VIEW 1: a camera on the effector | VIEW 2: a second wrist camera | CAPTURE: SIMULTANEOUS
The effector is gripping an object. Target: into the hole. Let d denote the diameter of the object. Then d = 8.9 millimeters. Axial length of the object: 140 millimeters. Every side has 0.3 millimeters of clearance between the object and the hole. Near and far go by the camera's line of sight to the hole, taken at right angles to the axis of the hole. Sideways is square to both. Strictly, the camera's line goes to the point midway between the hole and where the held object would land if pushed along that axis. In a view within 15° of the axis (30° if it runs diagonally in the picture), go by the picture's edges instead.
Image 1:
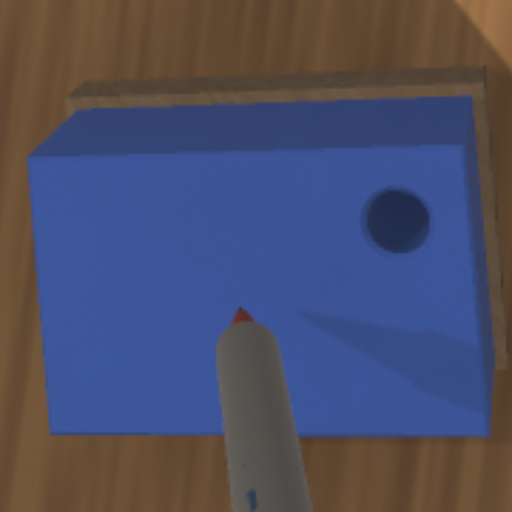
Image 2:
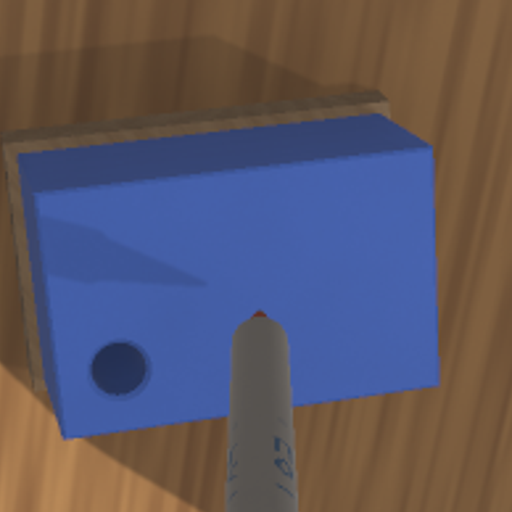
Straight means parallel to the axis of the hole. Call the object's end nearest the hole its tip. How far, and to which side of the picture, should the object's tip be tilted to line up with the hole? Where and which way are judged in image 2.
11° to the left
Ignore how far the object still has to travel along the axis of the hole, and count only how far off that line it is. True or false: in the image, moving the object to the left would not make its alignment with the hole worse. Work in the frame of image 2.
True
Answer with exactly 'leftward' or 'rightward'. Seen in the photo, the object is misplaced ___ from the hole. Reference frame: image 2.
rightward
